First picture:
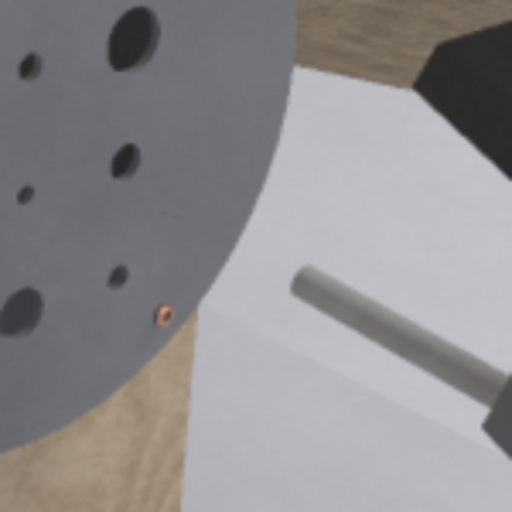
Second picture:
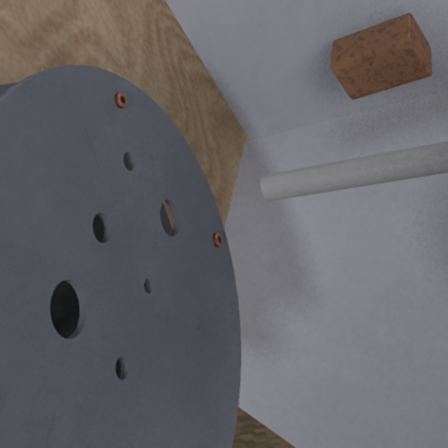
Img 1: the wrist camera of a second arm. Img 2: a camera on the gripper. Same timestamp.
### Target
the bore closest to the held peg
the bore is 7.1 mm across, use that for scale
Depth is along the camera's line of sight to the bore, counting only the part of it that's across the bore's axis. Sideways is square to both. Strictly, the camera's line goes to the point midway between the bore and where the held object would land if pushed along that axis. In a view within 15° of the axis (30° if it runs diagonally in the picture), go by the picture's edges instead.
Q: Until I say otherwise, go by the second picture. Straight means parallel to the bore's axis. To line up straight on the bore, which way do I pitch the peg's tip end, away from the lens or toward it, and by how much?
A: Away from the lens, 2°

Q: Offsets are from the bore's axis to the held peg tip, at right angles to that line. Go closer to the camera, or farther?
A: Closer.

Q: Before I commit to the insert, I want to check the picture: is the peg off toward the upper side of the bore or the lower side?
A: It's off toward the upper side in the picture.

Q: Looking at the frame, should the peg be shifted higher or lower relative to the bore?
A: Lower

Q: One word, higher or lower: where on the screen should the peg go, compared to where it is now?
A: lower
